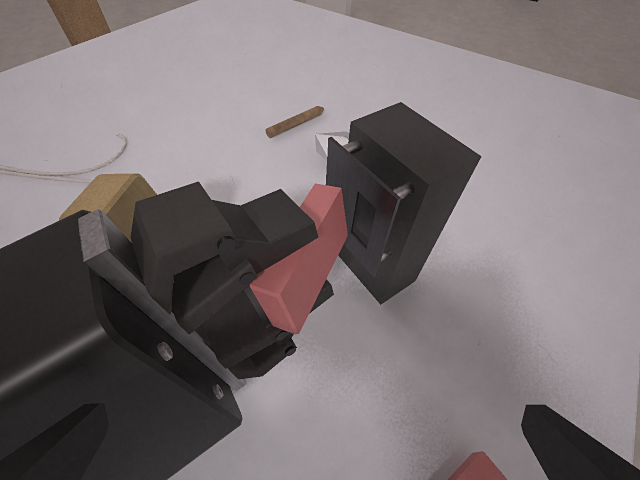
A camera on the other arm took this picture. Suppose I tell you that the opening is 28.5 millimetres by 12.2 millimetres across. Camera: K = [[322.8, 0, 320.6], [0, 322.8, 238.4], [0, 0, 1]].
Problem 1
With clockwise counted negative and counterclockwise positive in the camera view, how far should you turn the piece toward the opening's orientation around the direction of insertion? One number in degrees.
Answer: -11°
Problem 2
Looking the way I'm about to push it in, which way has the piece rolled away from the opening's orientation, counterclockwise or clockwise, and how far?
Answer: Counterclockwise, 11°.
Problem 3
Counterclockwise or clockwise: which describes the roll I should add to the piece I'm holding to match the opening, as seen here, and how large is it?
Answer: Clockwise, 11°.
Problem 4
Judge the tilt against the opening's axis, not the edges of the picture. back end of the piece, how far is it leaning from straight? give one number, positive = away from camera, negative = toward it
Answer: -18°
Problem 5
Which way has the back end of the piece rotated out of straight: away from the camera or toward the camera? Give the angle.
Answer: Toward the camera, 18°
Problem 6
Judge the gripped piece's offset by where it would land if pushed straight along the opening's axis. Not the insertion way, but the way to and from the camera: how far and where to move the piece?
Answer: 6.9 mm farther from the camera
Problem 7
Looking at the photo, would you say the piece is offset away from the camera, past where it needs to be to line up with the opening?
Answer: No
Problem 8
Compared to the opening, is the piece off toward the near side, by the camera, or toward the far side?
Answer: Toward the near side, 6.9 mm.
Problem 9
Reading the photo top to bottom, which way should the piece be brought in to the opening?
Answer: Toward the bottom
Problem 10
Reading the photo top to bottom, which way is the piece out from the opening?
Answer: Toward the top
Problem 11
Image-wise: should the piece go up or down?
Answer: Down
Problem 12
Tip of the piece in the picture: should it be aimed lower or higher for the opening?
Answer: lower
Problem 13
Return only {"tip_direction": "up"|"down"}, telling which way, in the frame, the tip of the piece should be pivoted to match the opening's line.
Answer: {"tip_direction": "down"}
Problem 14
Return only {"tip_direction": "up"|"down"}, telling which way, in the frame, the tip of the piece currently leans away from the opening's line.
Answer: {"tip_direction": "up"}
